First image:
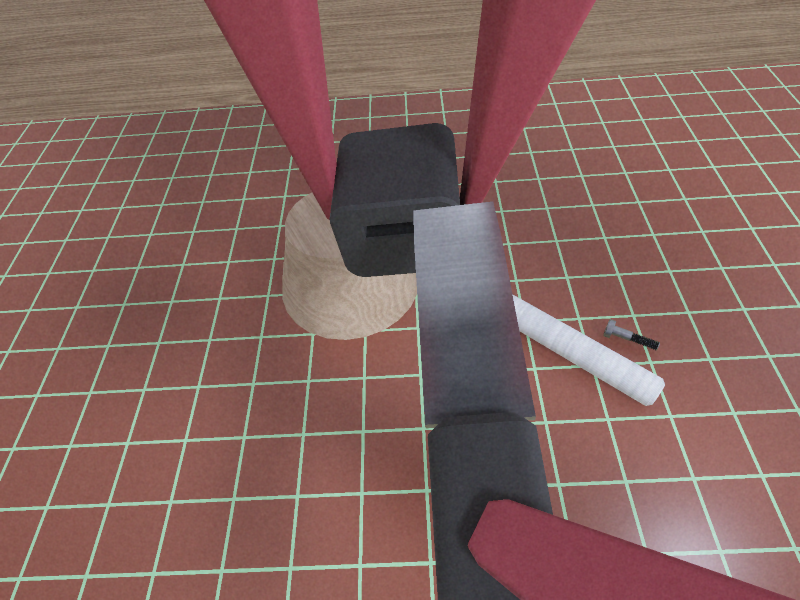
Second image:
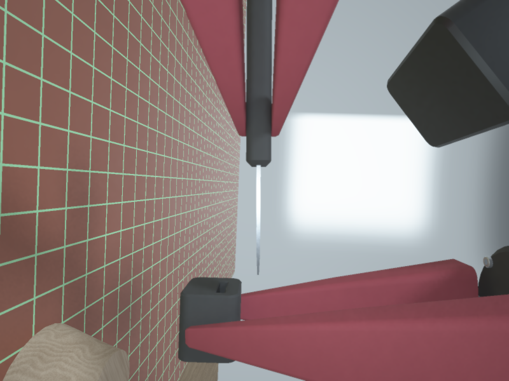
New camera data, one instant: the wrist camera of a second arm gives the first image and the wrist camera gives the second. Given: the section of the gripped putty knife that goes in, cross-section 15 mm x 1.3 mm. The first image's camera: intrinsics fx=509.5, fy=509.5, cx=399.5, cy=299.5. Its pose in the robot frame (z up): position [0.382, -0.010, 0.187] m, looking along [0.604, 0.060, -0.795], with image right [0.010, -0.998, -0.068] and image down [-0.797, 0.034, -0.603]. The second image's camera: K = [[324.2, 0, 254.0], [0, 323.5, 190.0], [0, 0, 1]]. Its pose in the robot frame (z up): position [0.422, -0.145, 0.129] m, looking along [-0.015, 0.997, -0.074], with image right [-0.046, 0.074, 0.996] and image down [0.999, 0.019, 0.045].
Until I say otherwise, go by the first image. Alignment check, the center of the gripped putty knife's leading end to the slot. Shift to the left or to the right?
left

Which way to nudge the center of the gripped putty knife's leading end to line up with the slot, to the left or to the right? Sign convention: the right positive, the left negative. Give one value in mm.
-10.3

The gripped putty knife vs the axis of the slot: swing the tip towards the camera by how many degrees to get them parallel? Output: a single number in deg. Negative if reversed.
-1

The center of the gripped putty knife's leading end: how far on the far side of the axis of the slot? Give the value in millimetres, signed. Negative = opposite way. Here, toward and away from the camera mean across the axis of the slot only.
-16.1

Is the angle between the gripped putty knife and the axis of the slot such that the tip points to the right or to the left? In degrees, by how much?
left, 2 degrees

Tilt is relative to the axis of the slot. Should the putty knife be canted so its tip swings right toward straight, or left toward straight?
Right

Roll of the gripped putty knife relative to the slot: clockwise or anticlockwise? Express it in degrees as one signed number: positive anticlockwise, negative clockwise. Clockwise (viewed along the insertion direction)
-1
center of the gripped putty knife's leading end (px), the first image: (453, 207)
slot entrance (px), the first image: (402, 229)
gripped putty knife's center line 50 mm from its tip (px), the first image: (488, 487)
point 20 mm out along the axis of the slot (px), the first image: (402, 302)
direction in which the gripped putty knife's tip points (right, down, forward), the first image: [-0.03, -0.82, 0.57]
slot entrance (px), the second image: (222, 286)
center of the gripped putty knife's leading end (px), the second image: (258, 269)
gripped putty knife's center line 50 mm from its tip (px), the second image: (258, 144)
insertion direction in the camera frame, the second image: [-0.03, 1.00, -0.02]
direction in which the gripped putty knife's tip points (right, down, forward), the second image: [0.00, 1.00, 0.02]
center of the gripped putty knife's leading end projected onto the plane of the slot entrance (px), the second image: (257, 295)
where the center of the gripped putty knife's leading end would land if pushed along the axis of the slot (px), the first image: (450, 170)

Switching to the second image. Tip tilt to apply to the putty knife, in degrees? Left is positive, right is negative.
+2°
